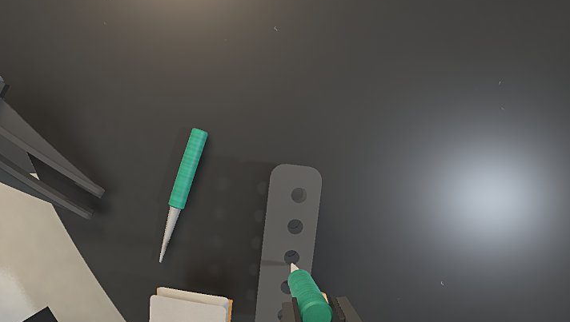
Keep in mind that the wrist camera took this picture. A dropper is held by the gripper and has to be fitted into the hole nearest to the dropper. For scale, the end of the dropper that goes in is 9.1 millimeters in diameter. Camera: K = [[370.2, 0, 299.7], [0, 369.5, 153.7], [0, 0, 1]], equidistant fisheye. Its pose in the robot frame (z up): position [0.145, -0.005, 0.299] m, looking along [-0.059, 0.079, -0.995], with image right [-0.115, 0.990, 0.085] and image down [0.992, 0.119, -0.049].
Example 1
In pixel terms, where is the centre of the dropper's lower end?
(292, 264)
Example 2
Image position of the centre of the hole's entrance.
(291, 257)
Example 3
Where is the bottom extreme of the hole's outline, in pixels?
(291, 264)
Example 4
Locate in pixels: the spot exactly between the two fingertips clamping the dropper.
(313, 309)
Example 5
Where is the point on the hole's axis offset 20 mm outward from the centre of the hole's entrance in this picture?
(293, 264)
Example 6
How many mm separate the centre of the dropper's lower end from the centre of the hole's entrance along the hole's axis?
Hard to tell when looking along the axis: roughly 0 to 11 mm. A side view would help.
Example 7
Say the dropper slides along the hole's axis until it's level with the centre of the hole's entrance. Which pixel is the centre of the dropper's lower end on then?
(292, 264)
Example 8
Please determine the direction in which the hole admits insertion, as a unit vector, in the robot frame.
[0.00, 0.00, -1.00]
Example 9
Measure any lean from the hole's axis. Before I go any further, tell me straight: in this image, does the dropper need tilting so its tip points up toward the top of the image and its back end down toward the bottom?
Yes
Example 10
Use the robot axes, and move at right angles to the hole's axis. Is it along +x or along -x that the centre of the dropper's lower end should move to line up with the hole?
-x
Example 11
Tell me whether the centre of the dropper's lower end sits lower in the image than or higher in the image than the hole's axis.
lower
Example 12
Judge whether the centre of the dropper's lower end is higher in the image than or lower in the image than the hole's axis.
lower
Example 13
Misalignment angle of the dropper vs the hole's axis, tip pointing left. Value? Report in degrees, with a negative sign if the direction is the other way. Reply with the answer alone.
1
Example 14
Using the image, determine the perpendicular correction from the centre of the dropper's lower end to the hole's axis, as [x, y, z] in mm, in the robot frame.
[-4.7, -0.8, 0.0]
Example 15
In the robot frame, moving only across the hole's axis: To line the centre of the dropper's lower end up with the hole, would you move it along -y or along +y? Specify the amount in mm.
-y, 1 mm
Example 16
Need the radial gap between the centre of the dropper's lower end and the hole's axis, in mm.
5 mm
